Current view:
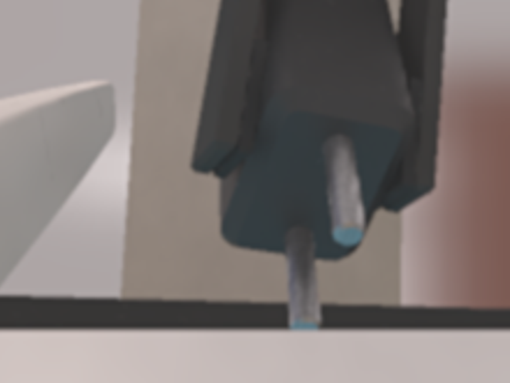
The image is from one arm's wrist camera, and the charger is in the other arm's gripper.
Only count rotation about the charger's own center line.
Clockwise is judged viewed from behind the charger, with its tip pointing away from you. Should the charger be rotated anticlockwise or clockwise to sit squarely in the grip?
anticlockwise
